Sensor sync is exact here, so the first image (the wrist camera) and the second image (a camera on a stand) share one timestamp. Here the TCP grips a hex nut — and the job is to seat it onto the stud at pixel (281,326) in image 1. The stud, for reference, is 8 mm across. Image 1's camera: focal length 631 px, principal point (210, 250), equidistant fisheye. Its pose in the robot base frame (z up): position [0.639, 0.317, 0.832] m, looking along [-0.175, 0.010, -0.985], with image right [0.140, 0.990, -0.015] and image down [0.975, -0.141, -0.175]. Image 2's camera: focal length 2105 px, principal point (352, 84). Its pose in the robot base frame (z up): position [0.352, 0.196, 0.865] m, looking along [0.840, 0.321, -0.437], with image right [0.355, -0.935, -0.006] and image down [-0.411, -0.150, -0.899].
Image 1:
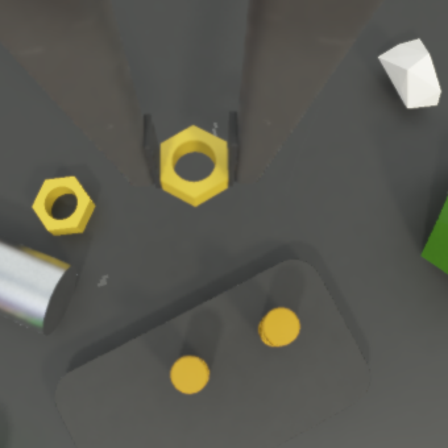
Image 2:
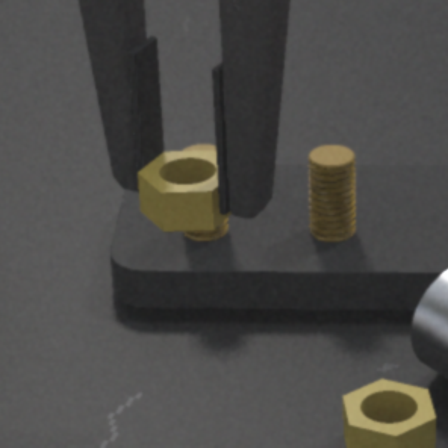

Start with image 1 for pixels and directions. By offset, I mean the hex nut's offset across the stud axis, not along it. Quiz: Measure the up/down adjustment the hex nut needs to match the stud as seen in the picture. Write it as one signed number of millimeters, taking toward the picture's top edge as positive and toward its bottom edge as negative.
-30.6 mm
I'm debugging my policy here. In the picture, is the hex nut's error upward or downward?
Upward
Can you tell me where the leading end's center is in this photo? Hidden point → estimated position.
(194, 171)
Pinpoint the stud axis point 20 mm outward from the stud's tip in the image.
(292, 320)
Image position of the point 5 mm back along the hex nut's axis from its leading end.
(194, 163)
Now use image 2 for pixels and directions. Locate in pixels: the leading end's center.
(190, 211)
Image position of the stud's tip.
(202, 154)
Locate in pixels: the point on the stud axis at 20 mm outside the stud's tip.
(197, 45)
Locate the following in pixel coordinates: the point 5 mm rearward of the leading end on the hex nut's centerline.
(188, 181)
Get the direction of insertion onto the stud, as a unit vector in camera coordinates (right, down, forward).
[0.01, 0.90, 0.44]
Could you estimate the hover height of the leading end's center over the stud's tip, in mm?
9.1 mm
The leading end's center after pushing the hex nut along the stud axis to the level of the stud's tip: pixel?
(192, 263)
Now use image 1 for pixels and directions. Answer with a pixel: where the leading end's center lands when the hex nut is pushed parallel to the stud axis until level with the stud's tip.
(196, 184)
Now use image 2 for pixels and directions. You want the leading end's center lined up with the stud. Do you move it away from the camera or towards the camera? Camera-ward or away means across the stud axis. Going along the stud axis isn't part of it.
Away
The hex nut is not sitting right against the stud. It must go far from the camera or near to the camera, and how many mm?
Far from the camera, by 35.3 mm.
